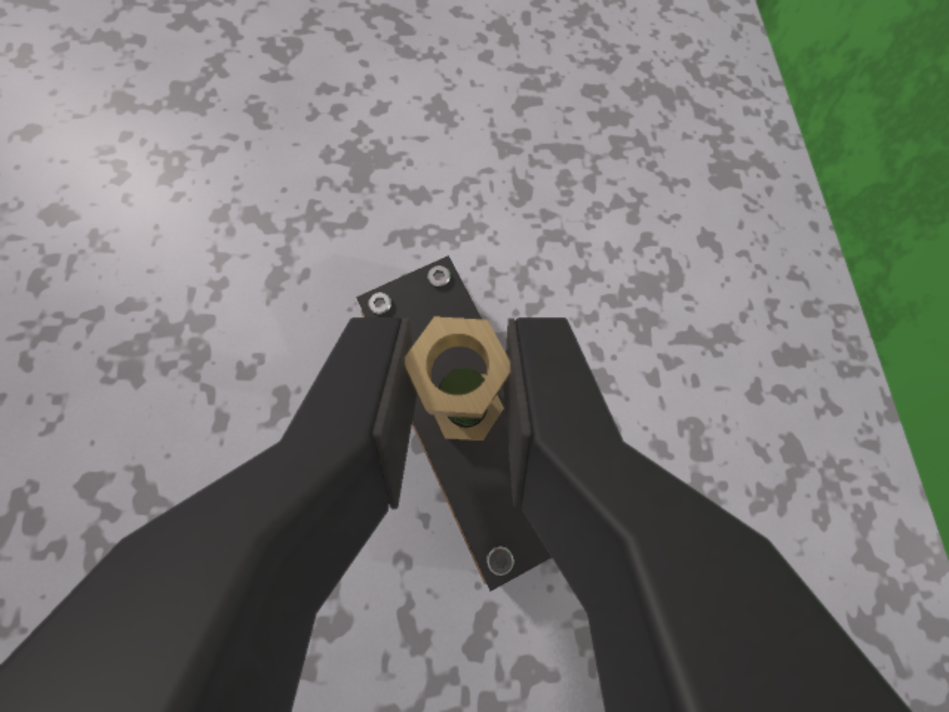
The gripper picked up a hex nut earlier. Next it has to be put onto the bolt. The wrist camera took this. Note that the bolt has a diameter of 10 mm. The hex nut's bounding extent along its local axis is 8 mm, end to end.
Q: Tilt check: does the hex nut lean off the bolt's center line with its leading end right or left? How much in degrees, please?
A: 0°
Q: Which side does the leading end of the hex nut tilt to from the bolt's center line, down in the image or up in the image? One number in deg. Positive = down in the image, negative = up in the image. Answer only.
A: 1
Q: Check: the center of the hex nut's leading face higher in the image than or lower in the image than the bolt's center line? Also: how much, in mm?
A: 3.6 mm higher
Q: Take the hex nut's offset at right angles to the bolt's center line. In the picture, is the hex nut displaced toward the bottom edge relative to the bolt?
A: No
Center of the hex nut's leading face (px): [459, 373]
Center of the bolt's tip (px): [463, 392]
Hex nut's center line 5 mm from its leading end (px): [458, 368]
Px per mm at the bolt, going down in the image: 5.3
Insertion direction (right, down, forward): [0.00, 0.22, 0.97]
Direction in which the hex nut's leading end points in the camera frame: [-0.01, 0.23, 0.97]
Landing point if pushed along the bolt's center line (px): [459, 373]
